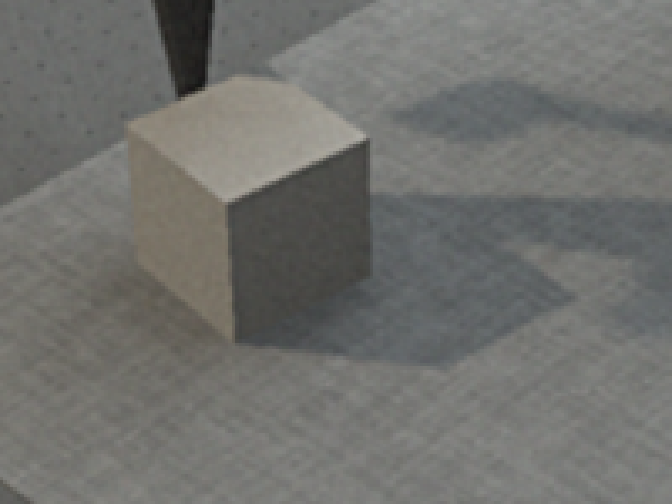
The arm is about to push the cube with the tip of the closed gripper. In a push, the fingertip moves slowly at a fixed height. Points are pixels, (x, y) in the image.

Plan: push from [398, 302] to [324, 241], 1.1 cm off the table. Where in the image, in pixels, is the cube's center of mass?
[249, 201]

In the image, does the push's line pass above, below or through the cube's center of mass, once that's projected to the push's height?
Above it

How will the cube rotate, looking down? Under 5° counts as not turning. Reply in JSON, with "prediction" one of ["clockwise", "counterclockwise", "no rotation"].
{"prediction": "counterclockwise"}
